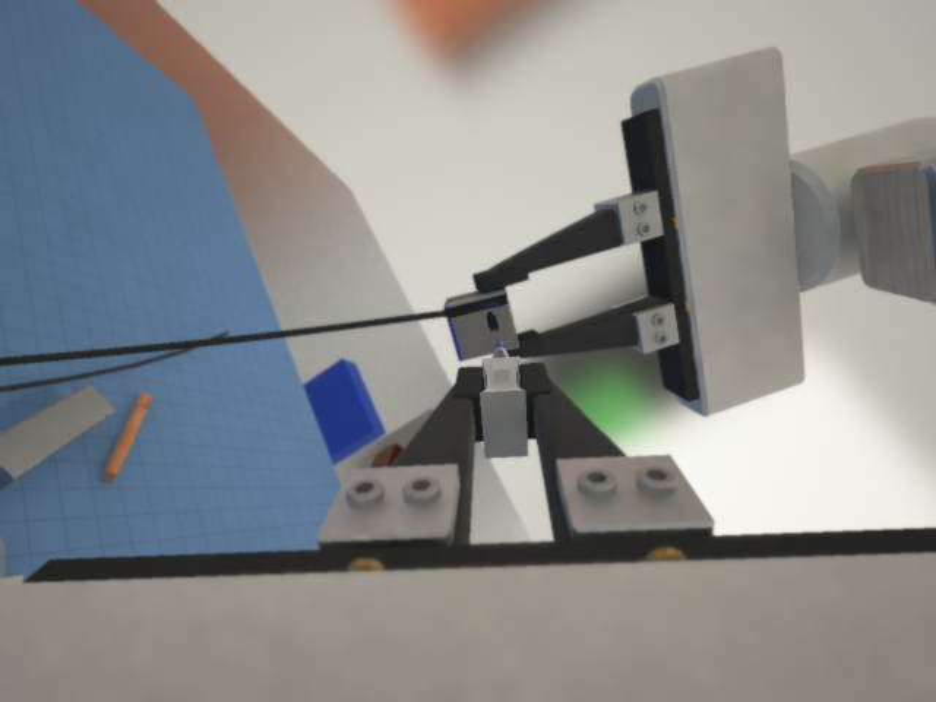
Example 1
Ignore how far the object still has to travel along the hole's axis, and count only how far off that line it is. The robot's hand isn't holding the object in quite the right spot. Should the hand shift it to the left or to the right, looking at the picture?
It should shift it to the left.
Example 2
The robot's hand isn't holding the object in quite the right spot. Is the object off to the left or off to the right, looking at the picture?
It's off to the right.
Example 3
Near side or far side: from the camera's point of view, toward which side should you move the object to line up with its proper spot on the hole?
Near side
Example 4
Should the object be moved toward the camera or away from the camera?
toward the camera
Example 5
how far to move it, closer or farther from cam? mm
closer, 4 mm
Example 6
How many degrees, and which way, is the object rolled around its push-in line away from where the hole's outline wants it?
10° clockwise.
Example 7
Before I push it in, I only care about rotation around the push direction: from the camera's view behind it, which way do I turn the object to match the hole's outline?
Counterclockwise
